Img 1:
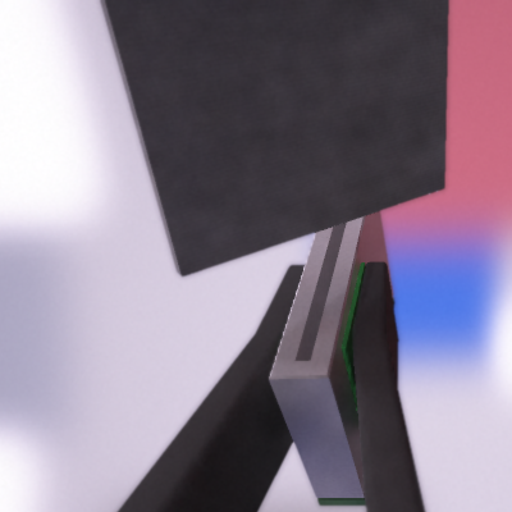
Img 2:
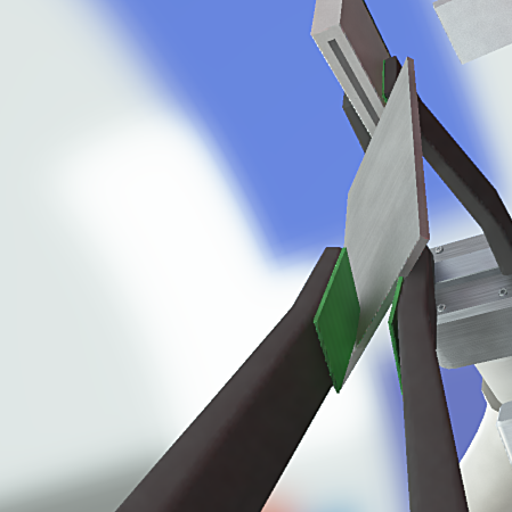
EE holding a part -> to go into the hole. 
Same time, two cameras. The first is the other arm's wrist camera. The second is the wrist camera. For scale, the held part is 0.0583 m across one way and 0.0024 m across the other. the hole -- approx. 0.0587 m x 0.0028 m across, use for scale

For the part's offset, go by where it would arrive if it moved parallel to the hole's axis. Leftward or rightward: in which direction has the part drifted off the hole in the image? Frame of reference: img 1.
Rightward

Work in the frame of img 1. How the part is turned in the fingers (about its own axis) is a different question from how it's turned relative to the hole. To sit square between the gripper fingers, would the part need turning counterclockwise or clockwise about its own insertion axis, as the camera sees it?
Counterclockwise

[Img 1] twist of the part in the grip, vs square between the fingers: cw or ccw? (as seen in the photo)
cw

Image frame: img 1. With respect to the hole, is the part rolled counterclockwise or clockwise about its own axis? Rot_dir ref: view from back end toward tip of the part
clockwise

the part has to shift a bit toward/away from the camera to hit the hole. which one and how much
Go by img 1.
away, 2.6 mm

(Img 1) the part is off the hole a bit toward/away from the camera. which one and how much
toward, 2.6 mm

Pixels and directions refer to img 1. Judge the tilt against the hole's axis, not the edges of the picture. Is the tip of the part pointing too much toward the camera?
Yes

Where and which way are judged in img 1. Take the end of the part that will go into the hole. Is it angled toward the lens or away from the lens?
Toward the lens

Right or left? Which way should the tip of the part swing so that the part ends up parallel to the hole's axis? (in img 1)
right

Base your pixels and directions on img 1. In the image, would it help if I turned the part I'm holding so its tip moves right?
Yes
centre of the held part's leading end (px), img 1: [327, 226]
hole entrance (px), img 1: [330, 257]
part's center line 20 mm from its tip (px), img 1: [315, 121]
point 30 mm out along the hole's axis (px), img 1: [296, 117]
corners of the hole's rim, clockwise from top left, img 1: [345, 183], [356, 182], [310, 360], [294, 360]
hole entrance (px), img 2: [372, 112]
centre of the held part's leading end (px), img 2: [377, 132]
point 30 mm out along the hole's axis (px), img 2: [369, 167]
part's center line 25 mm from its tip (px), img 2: [377, 170]
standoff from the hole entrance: 9.2 mm
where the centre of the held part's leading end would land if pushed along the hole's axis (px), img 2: [378, 116]
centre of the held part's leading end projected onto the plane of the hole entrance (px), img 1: [336, 264]
